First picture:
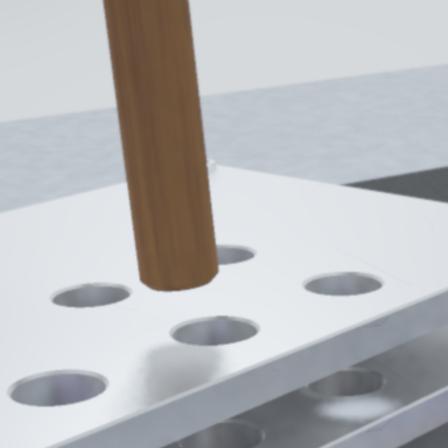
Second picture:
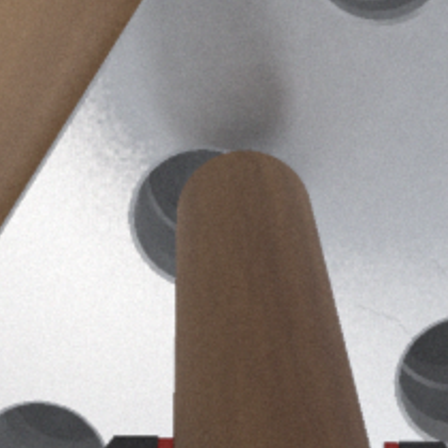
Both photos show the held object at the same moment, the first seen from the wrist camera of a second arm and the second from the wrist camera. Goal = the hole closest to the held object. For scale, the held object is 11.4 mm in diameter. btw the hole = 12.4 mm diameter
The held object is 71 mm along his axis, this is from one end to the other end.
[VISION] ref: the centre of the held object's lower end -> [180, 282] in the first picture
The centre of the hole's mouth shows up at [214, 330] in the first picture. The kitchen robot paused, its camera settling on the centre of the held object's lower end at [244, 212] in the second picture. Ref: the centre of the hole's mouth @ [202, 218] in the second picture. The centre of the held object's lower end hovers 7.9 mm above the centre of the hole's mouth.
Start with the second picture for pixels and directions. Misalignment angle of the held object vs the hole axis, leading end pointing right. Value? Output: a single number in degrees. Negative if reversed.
-4

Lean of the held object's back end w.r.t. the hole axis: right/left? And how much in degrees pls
Right, 4°

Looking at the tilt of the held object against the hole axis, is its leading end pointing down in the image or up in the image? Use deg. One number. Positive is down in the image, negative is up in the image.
-1

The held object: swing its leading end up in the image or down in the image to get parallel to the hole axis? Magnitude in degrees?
Down, 1°

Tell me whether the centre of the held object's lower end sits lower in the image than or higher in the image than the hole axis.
Higher
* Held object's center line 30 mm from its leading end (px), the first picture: [154, 69]
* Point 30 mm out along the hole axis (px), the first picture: [202, 124]
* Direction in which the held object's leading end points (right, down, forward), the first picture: [0.10, 0.95, 0.31]
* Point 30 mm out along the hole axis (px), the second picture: [180, 321]
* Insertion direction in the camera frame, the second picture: [0.03, -0.26, 0.97]
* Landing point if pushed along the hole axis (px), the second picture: [247, 190]
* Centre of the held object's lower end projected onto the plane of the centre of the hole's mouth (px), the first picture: [183, 335]

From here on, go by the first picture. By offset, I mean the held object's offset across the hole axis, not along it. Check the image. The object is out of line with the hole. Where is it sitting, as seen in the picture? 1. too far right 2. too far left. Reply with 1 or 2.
2
